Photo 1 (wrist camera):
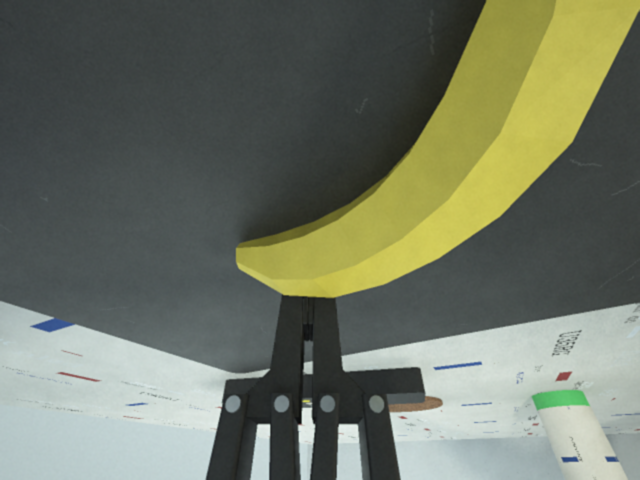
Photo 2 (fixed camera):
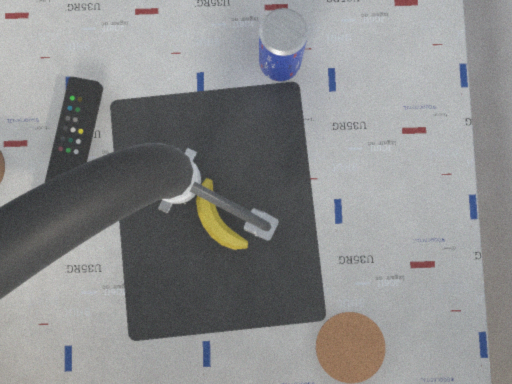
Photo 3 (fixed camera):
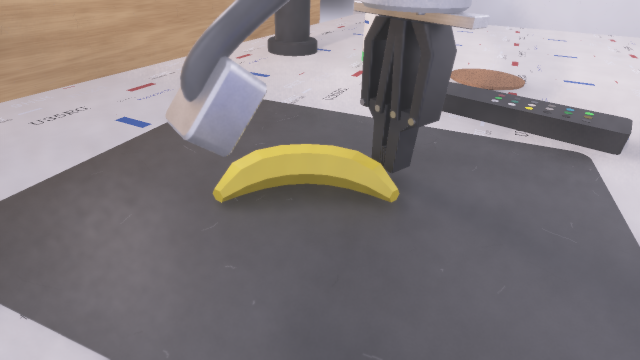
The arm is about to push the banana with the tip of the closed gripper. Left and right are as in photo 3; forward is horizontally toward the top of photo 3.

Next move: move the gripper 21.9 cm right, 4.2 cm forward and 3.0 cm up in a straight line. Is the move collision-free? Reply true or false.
true
